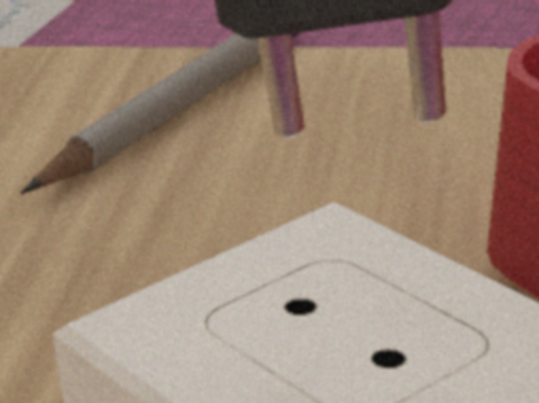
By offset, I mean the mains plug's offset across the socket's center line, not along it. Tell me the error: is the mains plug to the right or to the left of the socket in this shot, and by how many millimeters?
To the right, 1.4 millimeters

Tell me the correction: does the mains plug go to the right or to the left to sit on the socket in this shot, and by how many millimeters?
To the left, 1.4 millimeters

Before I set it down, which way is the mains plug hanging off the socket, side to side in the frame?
Right

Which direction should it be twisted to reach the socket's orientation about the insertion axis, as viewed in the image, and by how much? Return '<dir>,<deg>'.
clockwise,41.6

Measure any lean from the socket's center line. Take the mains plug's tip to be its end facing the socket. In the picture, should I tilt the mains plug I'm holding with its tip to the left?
Yes

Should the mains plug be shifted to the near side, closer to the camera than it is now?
Yes
